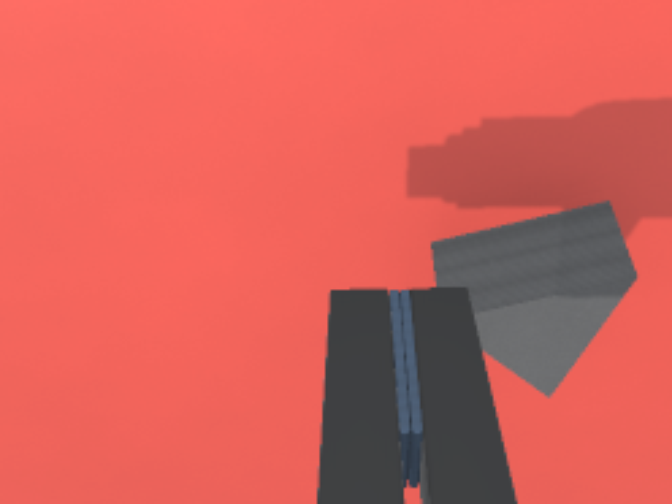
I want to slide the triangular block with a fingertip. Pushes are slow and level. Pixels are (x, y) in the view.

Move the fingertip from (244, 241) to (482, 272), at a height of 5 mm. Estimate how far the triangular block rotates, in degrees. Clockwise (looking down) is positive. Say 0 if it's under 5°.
0

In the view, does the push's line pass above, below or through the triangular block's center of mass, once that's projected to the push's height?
Through it

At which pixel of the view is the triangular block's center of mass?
(532, 292)
